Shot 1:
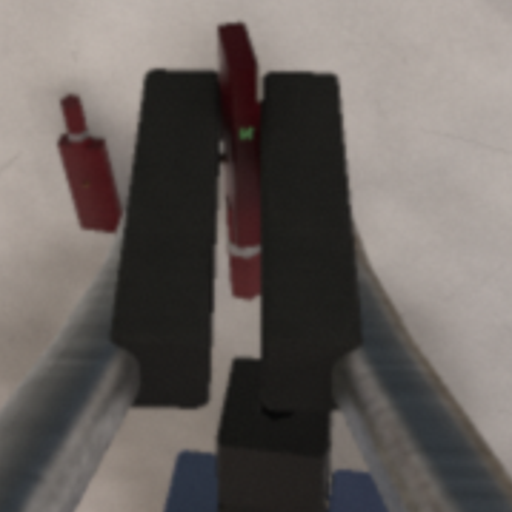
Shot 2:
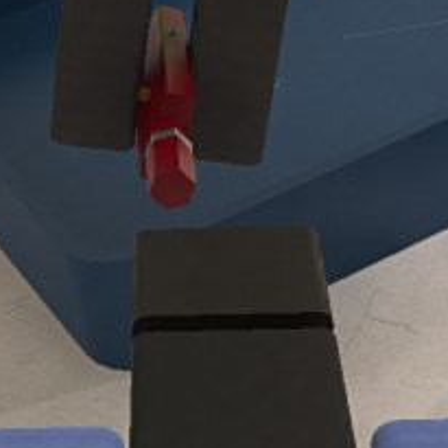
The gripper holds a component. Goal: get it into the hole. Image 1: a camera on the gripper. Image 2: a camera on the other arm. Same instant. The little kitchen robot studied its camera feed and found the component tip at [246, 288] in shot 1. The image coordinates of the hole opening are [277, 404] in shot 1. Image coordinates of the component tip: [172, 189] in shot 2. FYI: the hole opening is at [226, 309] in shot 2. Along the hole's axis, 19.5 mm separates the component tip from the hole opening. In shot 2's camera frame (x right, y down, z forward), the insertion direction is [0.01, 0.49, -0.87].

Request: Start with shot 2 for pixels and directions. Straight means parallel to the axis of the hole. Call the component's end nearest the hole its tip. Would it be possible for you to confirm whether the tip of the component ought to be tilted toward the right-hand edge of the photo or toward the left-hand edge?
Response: It ought to be tilted toward the left-hand edge.
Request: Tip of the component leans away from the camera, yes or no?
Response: No
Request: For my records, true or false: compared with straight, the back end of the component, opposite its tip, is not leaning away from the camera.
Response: False
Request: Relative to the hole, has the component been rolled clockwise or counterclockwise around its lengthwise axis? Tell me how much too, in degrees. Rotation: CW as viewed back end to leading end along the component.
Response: counterclockwise, 18°
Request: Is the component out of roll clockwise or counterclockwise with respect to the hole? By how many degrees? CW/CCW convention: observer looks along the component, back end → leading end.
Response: counterclockwise, 18°
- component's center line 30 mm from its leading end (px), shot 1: [238, 76]
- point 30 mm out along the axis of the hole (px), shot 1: [281, 227]
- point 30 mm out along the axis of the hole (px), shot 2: [213, 130]
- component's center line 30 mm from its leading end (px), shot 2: [160, 60]
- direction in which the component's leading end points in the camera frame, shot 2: [0.05, 0.46, -0.89]
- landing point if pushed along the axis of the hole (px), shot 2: [174, 313]
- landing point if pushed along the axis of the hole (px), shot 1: [246, 399]
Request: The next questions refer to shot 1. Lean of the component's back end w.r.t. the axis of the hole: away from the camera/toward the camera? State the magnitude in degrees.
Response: away, 2°
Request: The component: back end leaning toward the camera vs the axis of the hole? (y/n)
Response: no
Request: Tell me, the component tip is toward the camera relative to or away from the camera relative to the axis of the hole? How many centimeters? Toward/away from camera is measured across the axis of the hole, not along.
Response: away, 0.08 cm
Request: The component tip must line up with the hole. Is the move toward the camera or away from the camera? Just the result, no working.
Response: toward
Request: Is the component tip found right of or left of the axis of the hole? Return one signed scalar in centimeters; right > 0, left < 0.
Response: -0.38
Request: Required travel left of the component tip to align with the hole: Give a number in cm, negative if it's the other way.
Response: -0.38
